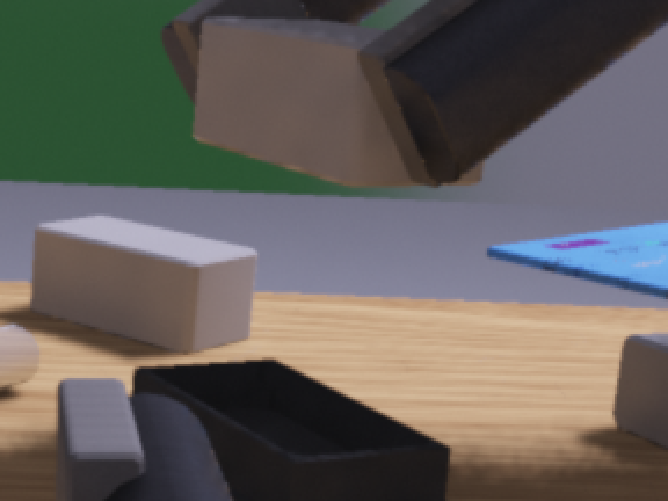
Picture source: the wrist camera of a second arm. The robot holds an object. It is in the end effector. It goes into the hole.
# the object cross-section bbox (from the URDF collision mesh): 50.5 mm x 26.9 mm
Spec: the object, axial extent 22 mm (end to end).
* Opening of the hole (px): (282, 403)
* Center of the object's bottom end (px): (328, 160)
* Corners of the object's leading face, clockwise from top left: (193, 139), (311, 139), (481, 184), (350, 187)
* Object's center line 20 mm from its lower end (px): (340, 42)
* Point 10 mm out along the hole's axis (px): (287, 348)
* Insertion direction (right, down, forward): [-0.05, 0.98, 0.21]
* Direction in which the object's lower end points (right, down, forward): [-0.05, 0.98, 0.21]
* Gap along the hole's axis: 4.36 cm
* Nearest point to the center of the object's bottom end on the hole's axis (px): (305, 159)
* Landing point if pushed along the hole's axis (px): (304, 406)
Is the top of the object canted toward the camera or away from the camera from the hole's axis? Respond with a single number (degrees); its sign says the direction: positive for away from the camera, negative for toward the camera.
0.0
